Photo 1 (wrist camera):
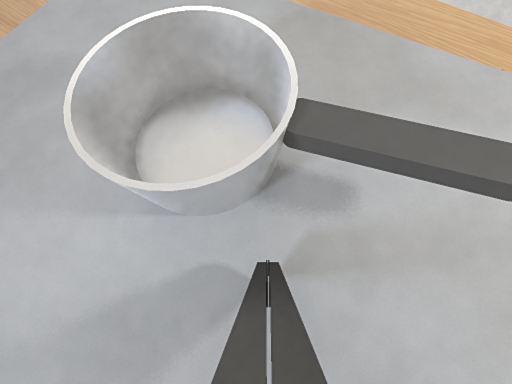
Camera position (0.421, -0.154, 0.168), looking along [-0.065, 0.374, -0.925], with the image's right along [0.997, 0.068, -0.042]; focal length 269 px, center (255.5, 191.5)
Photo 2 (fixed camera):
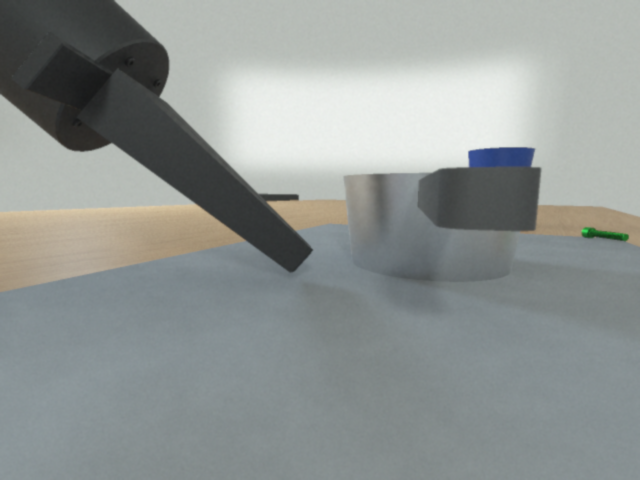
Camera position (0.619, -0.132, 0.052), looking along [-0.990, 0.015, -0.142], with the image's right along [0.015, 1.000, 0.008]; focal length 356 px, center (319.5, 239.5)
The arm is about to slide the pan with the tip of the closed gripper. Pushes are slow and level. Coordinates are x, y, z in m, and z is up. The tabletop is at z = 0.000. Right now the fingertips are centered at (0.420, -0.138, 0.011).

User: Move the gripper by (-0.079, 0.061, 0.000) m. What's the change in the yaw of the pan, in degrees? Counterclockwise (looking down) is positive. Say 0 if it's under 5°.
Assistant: -37

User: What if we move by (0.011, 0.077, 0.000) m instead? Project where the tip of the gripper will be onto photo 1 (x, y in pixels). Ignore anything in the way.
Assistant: (289, 153)
